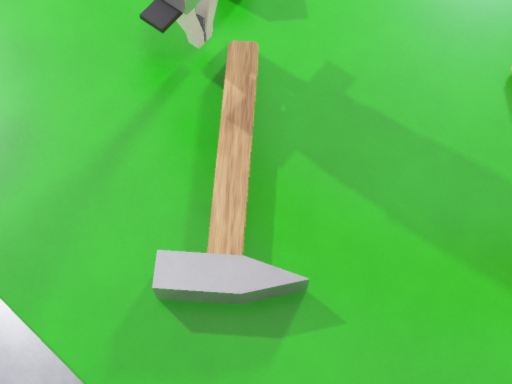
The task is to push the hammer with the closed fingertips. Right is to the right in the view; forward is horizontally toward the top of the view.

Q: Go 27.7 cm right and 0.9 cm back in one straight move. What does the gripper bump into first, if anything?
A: The hammer
